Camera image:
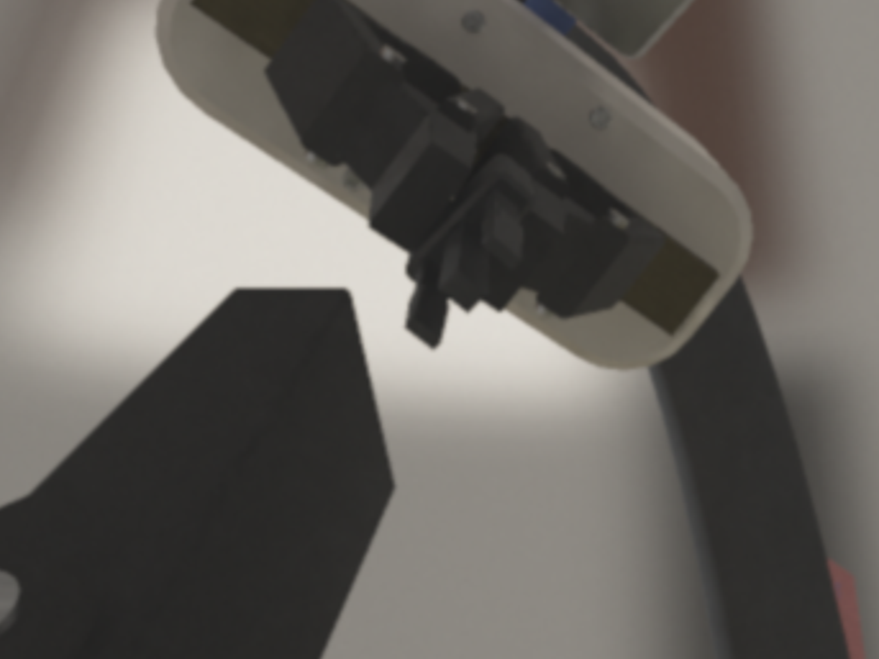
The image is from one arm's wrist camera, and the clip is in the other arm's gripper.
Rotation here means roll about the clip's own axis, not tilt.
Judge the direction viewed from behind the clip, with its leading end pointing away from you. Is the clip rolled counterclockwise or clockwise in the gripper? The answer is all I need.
Counterclockwise
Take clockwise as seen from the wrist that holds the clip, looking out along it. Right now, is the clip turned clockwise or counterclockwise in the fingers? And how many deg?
6 degrees counterclockwise
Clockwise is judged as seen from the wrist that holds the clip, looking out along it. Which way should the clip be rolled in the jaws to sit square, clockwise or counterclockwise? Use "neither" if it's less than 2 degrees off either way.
Clockwise
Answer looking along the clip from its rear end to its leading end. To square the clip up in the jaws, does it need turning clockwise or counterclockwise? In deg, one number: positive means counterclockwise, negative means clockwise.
-6
